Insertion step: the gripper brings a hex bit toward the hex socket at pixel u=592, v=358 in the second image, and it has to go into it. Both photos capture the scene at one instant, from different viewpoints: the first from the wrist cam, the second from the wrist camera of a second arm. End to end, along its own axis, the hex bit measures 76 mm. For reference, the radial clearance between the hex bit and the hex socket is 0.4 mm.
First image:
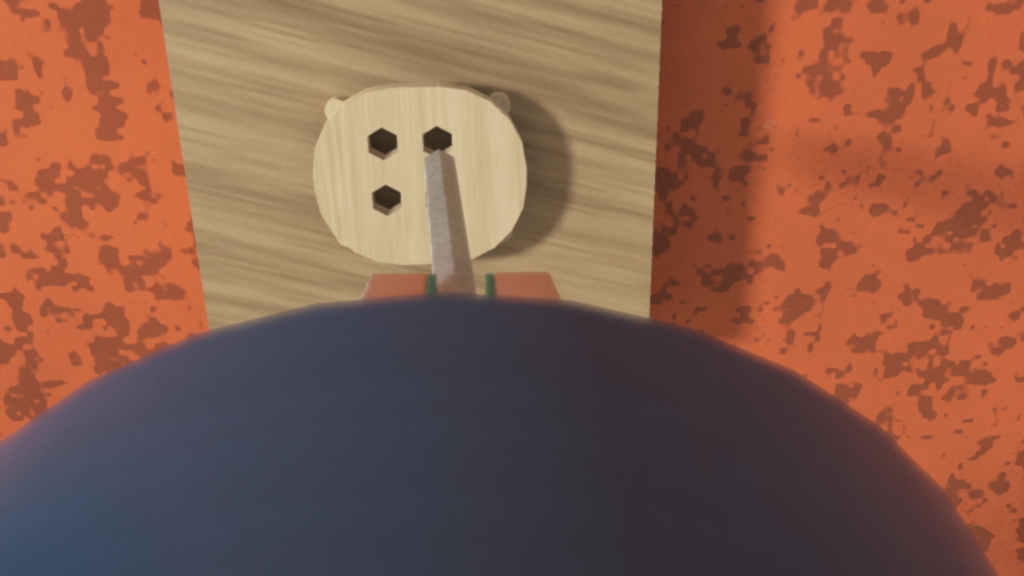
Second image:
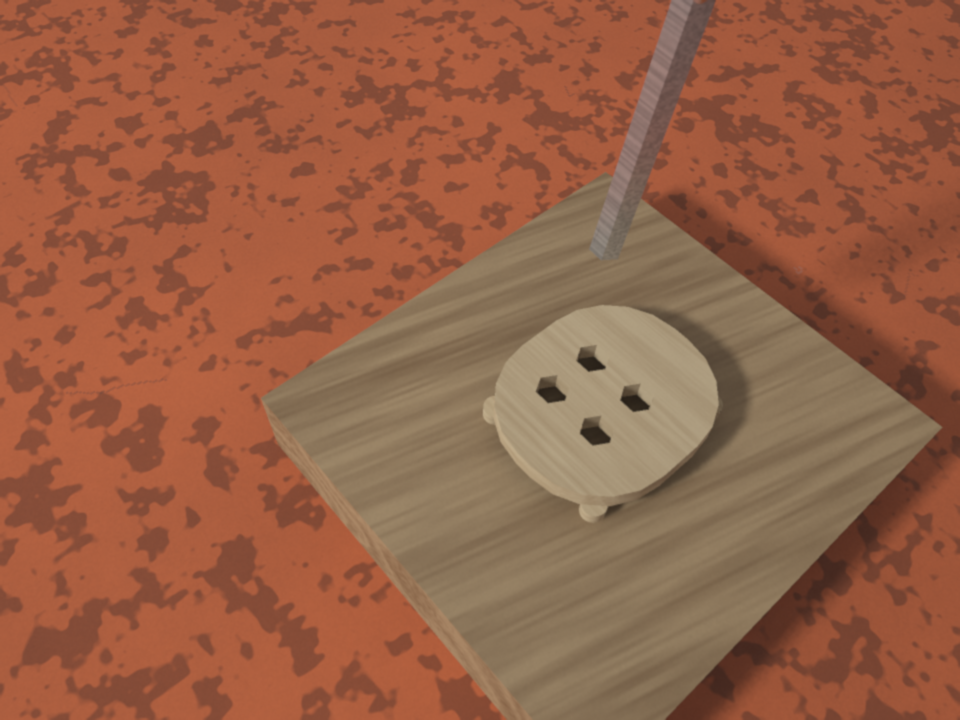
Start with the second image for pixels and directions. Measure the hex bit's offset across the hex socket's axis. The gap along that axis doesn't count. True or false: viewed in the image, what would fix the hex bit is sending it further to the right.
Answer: True
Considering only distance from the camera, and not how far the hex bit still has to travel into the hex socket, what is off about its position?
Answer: It is too far from the camera
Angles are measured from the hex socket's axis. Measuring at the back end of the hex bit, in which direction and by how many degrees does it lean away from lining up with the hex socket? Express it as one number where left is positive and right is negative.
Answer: -5°
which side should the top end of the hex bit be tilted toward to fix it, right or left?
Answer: left
